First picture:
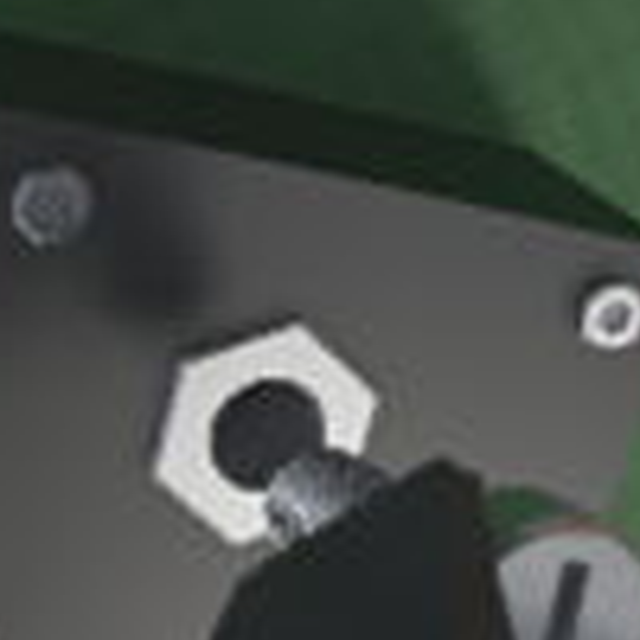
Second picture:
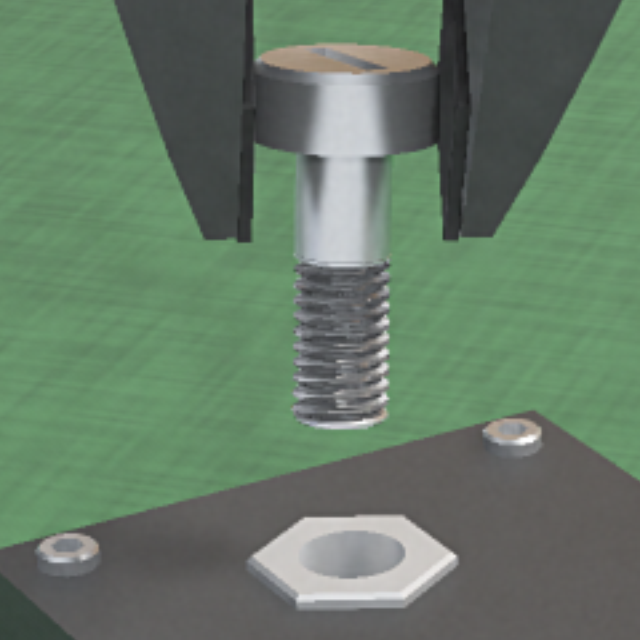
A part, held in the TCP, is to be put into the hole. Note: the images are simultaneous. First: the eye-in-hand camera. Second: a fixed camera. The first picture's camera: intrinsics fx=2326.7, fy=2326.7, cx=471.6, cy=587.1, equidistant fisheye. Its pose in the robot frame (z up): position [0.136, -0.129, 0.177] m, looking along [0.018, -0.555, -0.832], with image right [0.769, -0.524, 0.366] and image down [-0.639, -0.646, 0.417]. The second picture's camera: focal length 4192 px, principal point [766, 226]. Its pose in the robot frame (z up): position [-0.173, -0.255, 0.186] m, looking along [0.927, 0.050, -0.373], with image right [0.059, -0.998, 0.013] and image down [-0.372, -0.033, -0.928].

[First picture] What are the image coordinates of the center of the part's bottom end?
[315, 499]
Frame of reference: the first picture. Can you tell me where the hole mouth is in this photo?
[267, 435]
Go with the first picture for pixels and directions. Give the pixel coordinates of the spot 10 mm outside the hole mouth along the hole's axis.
[311, 490]
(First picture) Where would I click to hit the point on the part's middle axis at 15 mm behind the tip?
[426, 569]
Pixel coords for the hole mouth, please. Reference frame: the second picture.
[351, 554]
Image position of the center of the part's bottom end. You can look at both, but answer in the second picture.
[340, 417]
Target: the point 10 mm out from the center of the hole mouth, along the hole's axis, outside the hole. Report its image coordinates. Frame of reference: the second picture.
[348, 443]
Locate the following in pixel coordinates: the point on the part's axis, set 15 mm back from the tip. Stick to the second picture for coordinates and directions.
[343, 237]
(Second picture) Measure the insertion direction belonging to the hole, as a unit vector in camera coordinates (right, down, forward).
[-0.01, 0.93, 0.37]
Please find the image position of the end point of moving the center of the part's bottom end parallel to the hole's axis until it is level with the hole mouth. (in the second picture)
[344, 554]
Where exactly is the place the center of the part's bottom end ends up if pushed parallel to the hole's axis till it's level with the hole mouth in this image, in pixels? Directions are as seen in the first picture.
[260, 431]
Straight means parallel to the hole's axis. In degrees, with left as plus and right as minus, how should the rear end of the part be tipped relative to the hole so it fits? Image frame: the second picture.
+2°
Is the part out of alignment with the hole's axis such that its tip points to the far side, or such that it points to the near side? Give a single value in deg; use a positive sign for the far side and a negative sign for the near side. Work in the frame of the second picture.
-10
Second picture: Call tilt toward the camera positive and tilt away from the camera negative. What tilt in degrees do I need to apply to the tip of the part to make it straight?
-10°
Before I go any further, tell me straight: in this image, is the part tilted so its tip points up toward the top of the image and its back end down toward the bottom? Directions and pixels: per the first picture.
No
